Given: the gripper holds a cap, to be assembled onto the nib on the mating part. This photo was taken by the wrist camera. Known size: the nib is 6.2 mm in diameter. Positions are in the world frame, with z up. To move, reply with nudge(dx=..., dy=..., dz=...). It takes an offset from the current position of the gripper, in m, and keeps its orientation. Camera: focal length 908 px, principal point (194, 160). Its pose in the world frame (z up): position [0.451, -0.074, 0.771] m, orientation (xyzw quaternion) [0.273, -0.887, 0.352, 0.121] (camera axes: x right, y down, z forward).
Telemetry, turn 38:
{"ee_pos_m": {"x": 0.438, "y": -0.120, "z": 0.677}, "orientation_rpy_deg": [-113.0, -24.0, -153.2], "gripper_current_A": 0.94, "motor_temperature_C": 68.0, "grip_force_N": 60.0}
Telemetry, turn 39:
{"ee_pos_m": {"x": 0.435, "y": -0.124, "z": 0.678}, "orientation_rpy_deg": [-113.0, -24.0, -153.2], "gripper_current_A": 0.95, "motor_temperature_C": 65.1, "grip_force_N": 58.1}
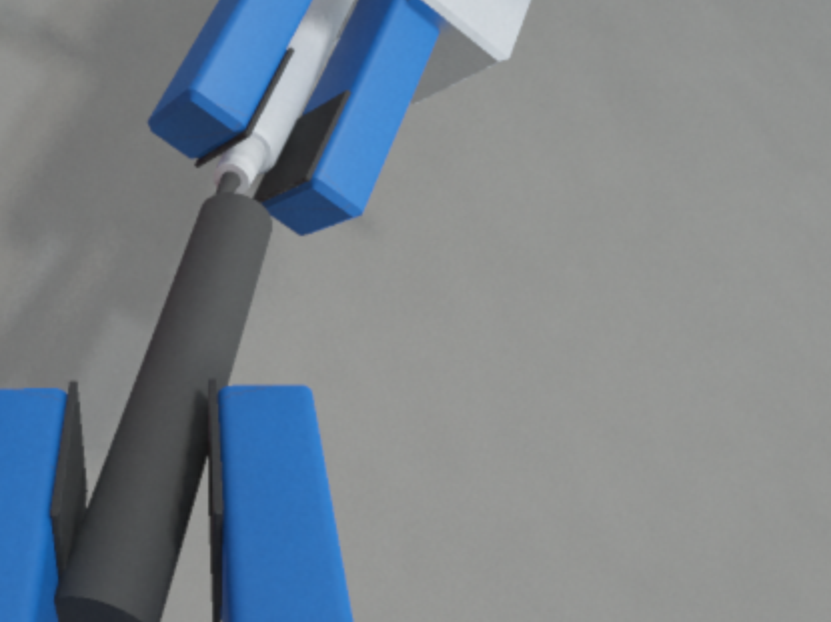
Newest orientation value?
[-113.0, -24.0, -153.2]

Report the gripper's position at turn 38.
{"x": 0.438, "y": -0.120, "z": 0.677}

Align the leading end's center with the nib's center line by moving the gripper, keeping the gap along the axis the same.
nudge(dx=0.003, dy=0.000, dz=-0.002)
